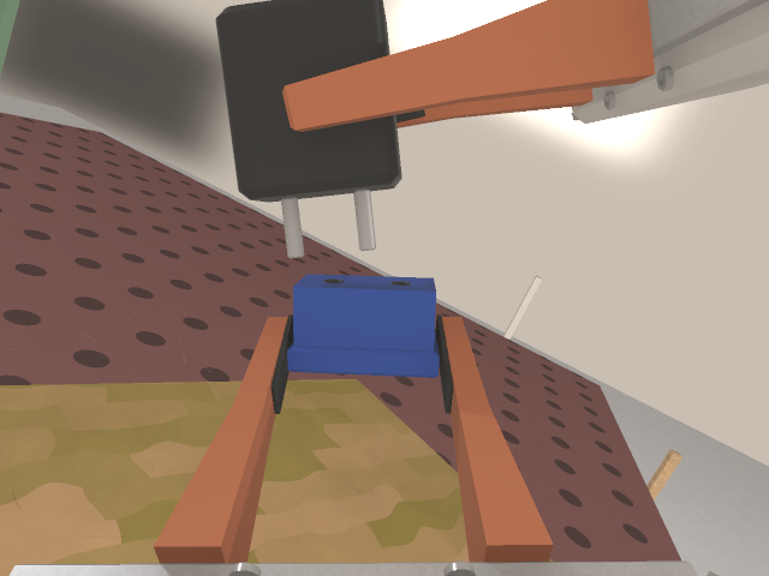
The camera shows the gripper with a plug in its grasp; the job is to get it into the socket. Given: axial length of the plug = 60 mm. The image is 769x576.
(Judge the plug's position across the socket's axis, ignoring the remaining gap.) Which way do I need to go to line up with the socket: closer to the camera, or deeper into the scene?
Deeper into the scene.
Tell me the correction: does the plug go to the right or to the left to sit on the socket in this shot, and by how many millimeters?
To the right, 9.6 millimeters
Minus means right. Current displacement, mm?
9.6 mm
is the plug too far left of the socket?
yes
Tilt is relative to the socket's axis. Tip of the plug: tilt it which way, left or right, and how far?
7° to the left
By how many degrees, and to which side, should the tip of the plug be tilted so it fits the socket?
7° to the left
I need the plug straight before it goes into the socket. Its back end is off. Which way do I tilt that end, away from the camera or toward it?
Toward the camera.
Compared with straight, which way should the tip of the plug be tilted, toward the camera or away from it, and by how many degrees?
Away from the camera, 6°
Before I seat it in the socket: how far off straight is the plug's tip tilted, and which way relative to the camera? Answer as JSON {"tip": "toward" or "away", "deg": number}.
{"tip": "toward", "deg": 6}
